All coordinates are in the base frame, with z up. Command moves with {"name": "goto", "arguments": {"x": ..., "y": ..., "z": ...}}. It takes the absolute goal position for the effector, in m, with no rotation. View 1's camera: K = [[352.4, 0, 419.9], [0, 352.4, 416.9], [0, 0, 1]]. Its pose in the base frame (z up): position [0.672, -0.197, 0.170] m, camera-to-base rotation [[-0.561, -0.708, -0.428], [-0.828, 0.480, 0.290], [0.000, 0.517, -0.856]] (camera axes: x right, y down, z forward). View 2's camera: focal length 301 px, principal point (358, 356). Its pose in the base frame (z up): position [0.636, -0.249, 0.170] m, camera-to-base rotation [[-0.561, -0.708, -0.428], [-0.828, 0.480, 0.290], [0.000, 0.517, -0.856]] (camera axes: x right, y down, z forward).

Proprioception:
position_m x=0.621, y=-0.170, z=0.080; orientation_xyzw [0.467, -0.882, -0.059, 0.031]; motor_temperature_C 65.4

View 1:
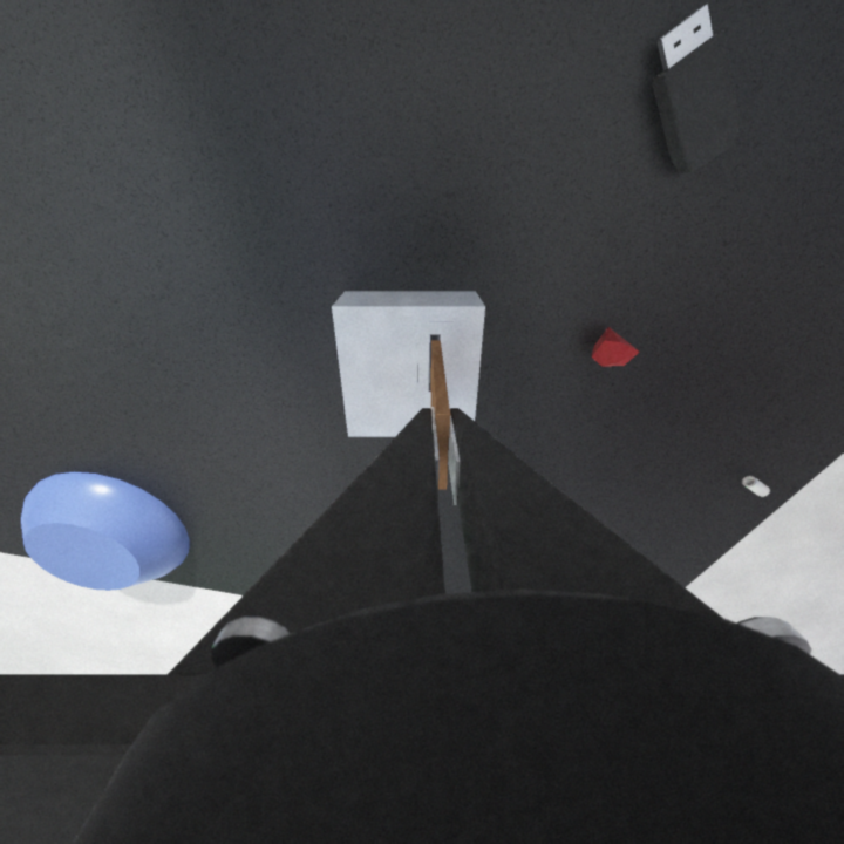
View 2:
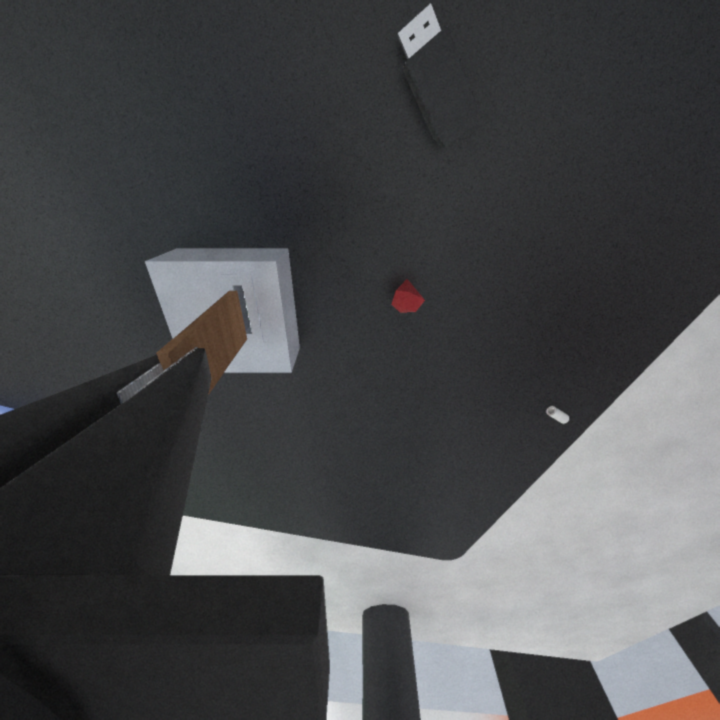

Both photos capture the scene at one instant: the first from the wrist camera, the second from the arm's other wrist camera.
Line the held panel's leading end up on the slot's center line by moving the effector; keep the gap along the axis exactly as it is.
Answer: {"name": "goto", "arguments": {"x": 0.621, "y": -0.170, "z": 0.080}}
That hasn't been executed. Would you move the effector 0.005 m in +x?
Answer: {"name": "goto", "arguments": {"x": 0.626, "y": -0.170, "z": 0.080}}
